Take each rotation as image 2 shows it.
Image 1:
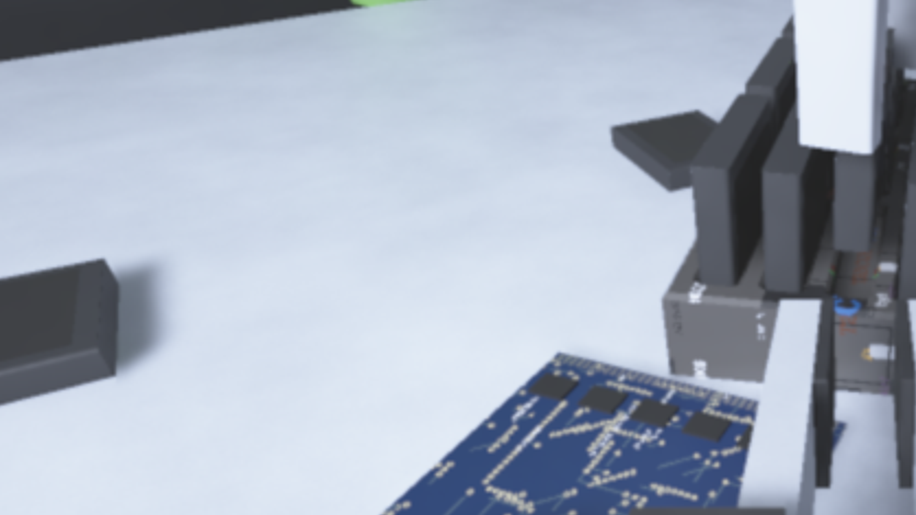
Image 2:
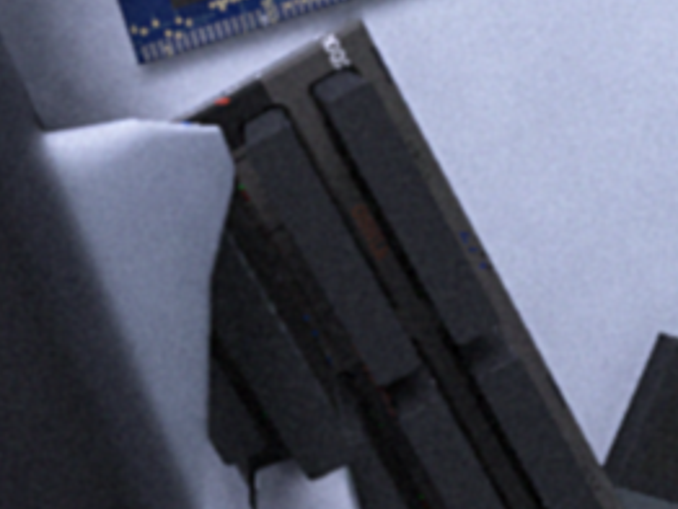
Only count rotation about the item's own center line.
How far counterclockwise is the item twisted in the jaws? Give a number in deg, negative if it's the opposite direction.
9

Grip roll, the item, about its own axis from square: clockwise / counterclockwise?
counterclockwise
